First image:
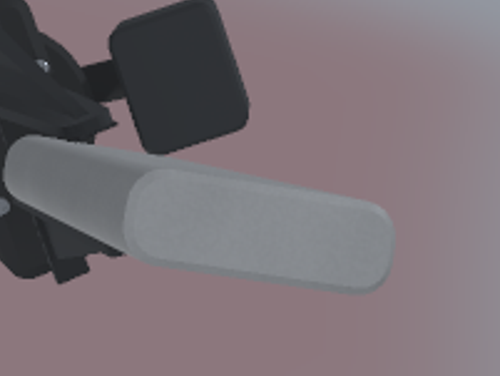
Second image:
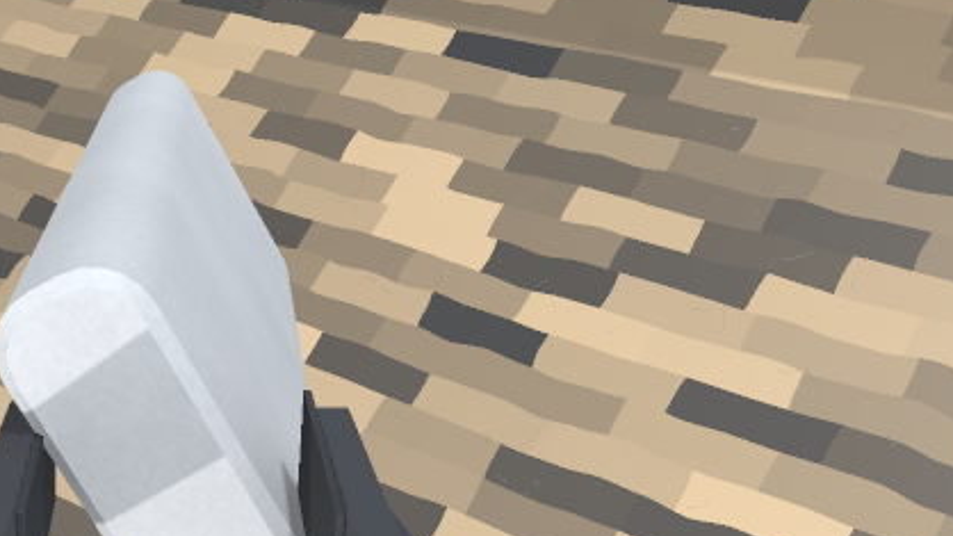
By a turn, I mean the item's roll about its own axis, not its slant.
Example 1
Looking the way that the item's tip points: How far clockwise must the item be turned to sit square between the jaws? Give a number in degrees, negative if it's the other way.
31.0

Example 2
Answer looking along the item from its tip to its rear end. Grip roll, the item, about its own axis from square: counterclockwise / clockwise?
clockwise

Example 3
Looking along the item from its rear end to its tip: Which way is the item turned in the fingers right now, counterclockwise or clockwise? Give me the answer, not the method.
counterclockwise

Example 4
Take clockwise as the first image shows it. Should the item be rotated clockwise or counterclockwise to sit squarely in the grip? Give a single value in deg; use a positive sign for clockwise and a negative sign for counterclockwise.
-31.0
